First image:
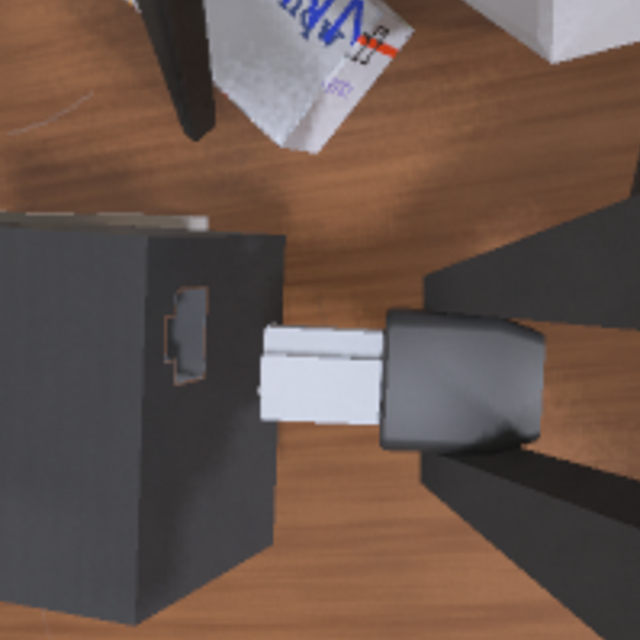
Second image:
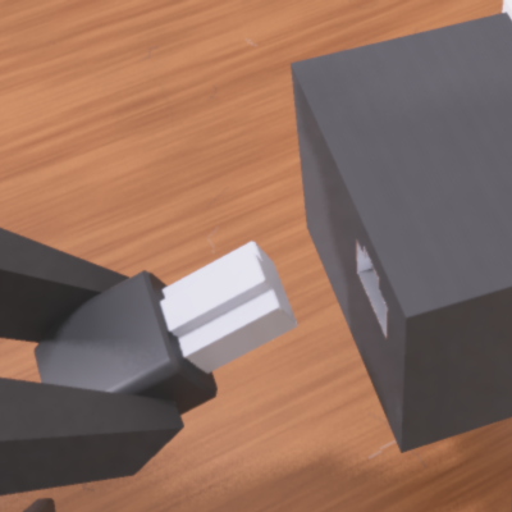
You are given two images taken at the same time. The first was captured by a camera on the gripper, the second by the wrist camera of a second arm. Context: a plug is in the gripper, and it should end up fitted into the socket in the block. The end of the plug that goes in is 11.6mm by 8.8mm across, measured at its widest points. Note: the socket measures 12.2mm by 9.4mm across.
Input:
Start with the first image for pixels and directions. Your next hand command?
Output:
Swing the plug's rear end 3° down in the image and 21° towards the camera, pivoting on its tip. Turn it 3° counterclockwise, as seen from its rear end. Shift the plug 0.36 cm up in the image and 0.26 cm away from the camera. Then guide it straight in.
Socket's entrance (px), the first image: (190, 335)
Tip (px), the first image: (265, 370)
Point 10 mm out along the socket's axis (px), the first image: (257, 341)
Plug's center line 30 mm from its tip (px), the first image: (498, 382)
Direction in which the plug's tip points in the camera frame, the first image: [-1.00, -0.05, -0.05]
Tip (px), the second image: (276, 283)
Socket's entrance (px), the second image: (371, 288)
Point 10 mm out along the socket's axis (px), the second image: (304, 308)
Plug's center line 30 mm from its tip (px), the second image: (93, 380)
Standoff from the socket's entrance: 1.29 cm
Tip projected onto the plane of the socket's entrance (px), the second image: (363, 258)
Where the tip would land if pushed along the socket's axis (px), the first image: (176, 361)
